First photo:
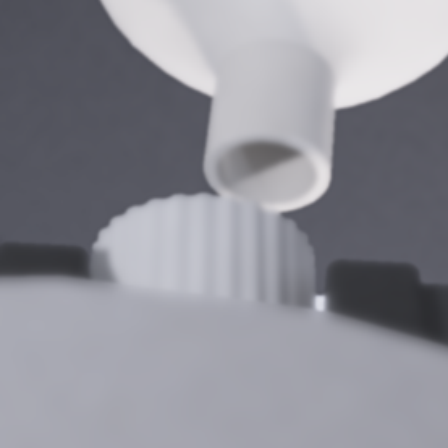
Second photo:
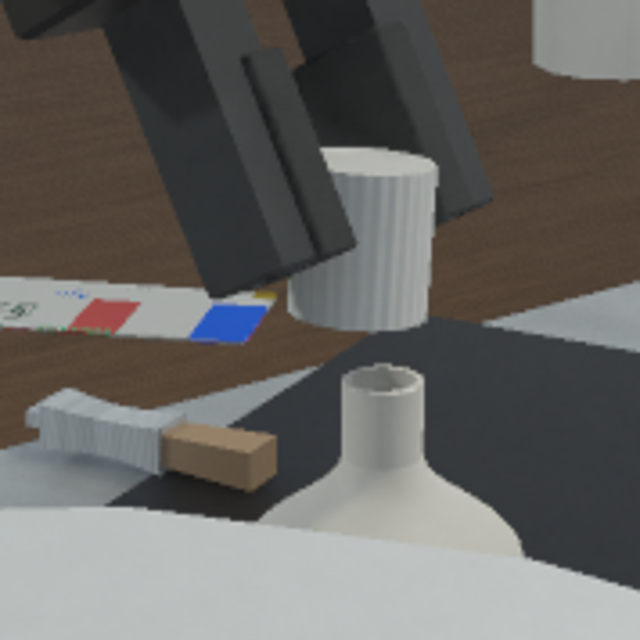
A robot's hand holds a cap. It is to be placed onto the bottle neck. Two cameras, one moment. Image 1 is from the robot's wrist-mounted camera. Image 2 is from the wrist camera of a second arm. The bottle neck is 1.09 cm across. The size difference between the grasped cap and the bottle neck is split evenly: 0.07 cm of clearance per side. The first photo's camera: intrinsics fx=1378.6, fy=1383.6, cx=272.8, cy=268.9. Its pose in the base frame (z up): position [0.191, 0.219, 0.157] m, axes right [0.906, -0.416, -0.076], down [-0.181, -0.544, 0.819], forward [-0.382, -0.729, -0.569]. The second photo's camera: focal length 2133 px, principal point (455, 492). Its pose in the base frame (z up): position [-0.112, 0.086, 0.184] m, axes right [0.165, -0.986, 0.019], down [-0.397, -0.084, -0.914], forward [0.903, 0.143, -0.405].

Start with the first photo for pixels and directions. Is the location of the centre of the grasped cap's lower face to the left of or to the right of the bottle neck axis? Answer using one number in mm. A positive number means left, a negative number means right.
+4.4

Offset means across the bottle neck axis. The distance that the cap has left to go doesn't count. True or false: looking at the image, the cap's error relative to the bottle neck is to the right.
False

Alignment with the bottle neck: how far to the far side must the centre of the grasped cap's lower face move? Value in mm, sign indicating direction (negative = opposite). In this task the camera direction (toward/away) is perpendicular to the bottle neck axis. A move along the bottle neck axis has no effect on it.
+0.7

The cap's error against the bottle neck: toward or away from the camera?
Toward

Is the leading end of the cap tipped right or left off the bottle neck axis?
left

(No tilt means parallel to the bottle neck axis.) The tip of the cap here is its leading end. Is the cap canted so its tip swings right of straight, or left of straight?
Left
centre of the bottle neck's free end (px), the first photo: (266, 174)
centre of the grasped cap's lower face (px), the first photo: (203, 261)
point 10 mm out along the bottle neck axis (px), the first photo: (257, 269)
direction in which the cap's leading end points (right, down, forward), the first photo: [-0.02, -0.82, 0.57]
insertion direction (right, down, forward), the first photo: [0.08, -0.82, 0.57]
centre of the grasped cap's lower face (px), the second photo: (356, 312)
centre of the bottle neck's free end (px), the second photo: (383, 379)
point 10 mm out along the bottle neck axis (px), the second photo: (383, 307)
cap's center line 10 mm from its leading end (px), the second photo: (361, 236)
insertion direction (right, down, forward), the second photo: [-0.02, 0.91, 0.41]
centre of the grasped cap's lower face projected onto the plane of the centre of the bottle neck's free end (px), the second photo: (356, 387)
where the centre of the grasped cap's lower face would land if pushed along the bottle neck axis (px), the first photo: (215, 163)
